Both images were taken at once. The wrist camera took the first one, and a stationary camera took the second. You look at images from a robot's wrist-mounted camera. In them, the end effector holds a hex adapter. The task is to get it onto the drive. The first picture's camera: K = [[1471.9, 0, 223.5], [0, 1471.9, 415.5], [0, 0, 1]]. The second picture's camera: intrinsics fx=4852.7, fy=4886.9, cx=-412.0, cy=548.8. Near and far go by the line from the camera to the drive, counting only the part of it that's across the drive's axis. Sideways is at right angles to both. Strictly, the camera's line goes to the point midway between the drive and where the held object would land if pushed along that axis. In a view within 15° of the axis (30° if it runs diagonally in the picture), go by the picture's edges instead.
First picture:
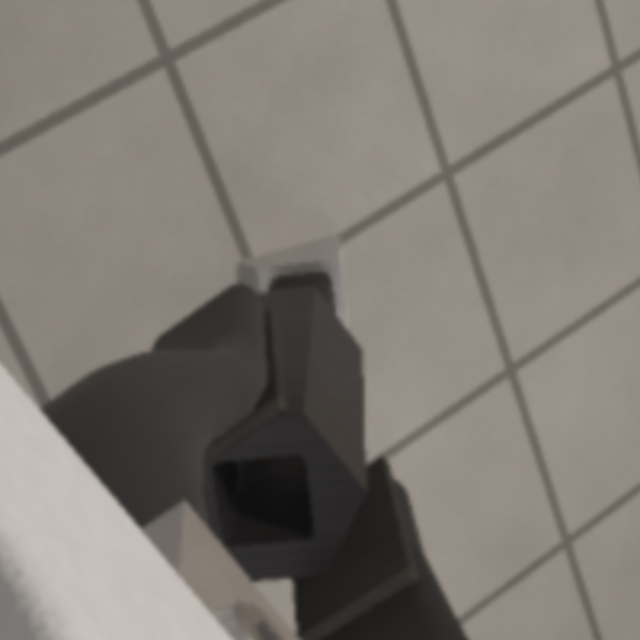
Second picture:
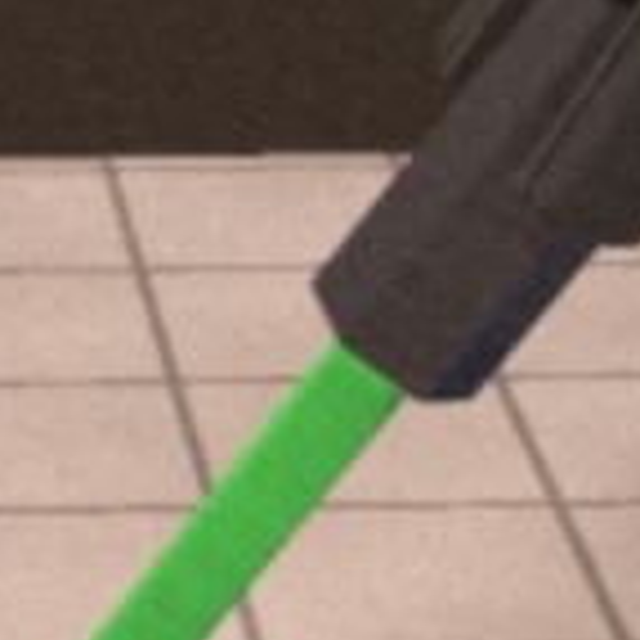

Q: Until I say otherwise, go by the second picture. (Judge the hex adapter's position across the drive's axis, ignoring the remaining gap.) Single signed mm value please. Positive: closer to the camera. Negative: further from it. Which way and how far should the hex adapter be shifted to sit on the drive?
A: -24.0

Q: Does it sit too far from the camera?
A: No.

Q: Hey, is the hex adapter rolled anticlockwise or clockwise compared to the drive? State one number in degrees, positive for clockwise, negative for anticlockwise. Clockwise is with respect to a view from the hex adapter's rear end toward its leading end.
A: 0
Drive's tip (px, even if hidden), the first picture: x=283, y=486
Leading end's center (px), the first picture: x=282, y=357
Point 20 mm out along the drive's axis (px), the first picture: x=277, y=546
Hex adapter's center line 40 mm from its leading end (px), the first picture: x=266, y=477
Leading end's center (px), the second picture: x=388, y=344
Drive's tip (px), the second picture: x=375, y=361
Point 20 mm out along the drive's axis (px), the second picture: x=483, y=229
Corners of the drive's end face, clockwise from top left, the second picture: x=346, y=322, x=413, y=371, x=404, y=401, x=336, y=351
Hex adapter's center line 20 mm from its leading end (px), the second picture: x=502, y=205
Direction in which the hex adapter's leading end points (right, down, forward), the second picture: [-0.53, 0.71, 0.46]
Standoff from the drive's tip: 11.3 mm
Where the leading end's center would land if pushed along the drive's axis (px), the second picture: x=326, y=420
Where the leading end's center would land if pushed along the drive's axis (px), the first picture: x=286, y=331

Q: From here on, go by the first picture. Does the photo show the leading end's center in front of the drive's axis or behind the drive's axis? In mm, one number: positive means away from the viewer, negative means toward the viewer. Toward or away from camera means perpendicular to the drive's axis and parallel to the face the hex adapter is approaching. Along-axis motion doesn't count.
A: -23.9
